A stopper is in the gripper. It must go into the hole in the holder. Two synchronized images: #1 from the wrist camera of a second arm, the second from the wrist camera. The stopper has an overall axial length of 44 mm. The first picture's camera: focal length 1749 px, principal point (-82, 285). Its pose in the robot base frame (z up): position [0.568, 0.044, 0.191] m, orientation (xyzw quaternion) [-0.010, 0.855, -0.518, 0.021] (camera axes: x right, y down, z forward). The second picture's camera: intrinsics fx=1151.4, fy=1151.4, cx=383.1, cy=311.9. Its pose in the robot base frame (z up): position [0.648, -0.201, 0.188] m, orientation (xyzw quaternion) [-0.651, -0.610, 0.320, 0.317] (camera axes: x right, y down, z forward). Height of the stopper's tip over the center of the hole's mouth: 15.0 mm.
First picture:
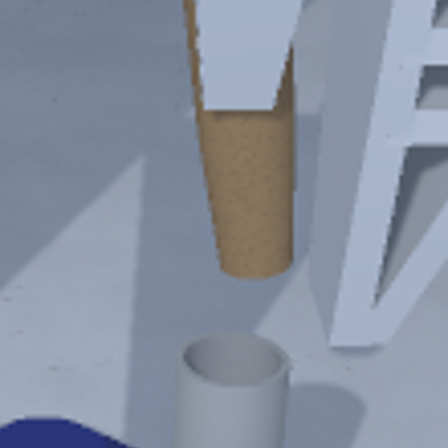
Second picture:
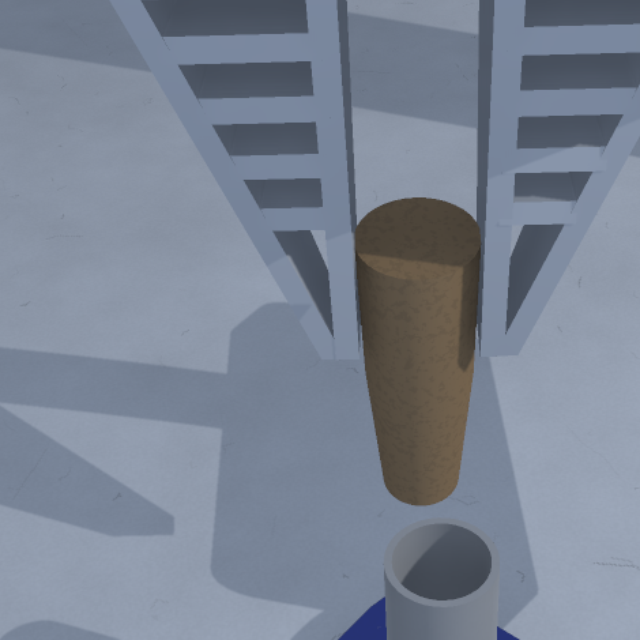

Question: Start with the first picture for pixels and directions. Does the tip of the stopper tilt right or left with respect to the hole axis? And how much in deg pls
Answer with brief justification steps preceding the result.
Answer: Tip at (255, 263)
20 mm back along its center line: (247, 140)
If it were straight, that would be at (264, 140)
The difference has a component of 17.6 px left
At about 7.0 px/mm, that's 17.6 / 7.0 = 2.5 mm
Its top leans asin(2.5 / 20) = 7° that way, so its tip points right
So: right, 7 degrees
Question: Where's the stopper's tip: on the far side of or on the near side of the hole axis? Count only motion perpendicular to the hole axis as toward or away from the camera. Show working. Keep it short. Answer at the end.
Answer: The first picture: tip at (255, 263), hole at (233, 358)
The second picture: tip at (420, 475), hole at (441, 560)
Let g be the gap along the axis, d the offset away from the first picture's camera, and s the offset to the right in the first picture
s ≈ 2.4 mm
In the first picture it looks 14.6 mm out along the axis: 0.87 g + 0.5 d = 14.6
In the second picture it looks -3.0 mm across the axis (right is positive): -1.0 d + 0.07 s = -3.0
Solving: g = 15.0 mm, d = 3.2 mm
So: far side
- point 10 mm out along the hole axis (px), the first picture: (236, 301)
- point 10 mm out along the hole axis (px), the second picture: (441, 513)
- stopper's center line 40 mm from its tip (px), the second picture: (417, 265)
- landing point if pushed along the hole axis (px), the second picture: (422, 547)
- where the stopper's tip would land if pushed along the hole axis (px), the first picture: (249, 349)
